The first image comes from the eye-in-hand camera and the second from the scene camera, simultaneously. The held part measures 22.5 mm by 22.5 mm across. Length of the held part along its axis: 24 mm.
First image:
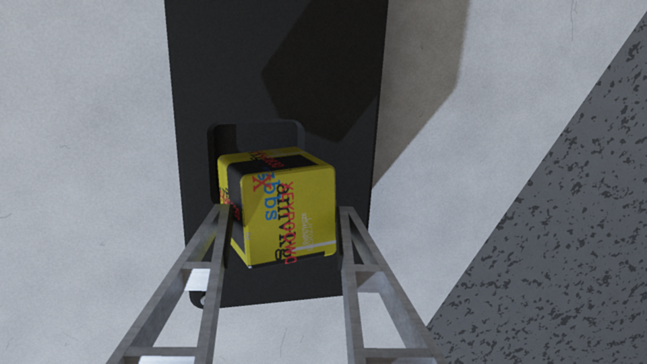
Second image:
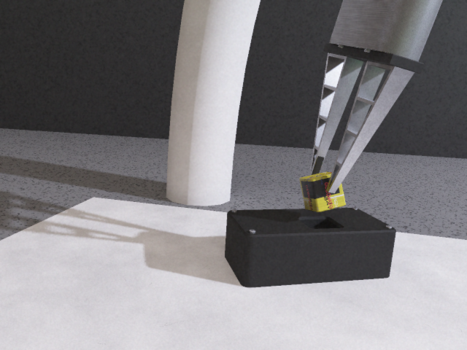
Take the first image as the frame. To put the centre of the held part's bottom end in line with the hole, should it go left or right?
Right
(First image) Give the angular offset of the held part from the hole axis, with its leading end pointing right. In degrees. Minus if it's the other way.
-14
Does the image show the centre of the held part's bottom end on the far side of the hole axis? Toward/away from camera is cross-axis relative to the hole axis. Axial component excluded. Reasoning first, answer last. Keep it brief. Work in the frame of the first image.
The first image: leading end at (261, 191), hole at (257, 163)
The second image: leading end at (325, 207), hole at (320, 222)
Let g be the gap along the axis, d the offset away from the first image's camera, and s the offset to the right in the first image
s ≈ -0.6 mm
In the first image it looks 7.4 mm out along the axis: 0.45 g + 0.89 d = 7.4
In the second image it looks 10.9 mm out along the axis: 0.96 g + 0.19 d + 0.23 s = 10.9
Solving: g = 10.9 mm, d = 2.8 mm
Answer: Yes
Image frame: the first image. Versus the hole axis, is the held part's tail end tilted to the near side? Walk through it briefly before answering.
Leading end at (261, 191)
20 mm back along its center line: (286, 213)
If it were straight, that would be at (270, 231)
The difference has a component of 12.4 px to the near side
At about 3.55 px/mm, that's 12.4 / 3.55 = 3.5 mm
Its tail end leans asin(3.5 / 20) = 10° that way, so its leading end points to the far side
Answer: Yes
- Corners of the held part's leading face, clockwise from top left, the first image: (218, 157), (297, 147), (300, 222), (224, 235)
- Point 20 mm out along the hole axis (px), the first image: (265, 198)
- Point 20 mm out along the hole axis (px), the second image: (322, 195)
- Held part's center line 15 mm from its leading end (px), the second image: (321, 187)
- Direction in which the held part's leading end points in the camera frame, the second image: [0.20, 0.98, 0.06]
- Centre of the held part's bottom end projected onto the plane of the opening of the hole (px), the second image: (323, 222)
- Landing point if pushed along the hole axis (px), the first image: (257, 172)
